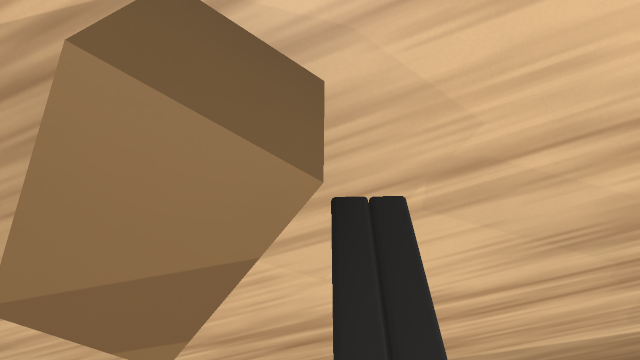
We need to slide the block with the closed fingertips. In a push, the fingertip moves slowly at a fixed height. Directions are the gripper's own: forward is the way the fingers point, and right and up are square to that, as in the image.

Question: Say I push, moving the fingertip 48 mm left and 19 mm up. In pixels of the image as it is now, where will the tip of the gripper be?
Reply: (183, 176)

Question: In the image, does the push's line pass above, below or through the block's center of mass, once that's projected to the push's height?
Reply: Above it

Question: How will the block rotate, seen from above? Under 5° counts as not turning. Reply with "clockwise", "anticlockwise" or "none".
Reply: anticlockwise
